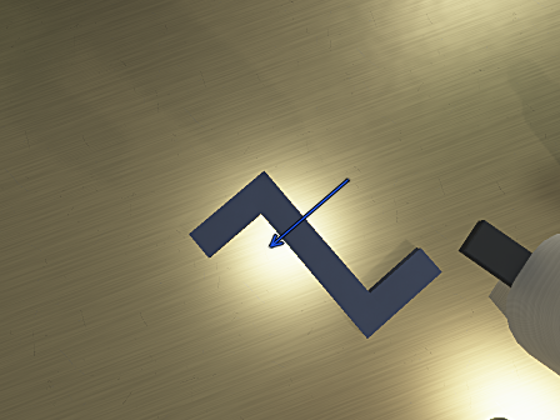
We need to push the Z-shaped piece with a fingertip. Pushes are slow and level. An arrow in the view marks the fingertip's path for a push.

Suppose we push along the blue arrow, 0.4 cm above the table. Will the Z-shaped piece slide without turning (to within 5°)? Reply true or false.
false
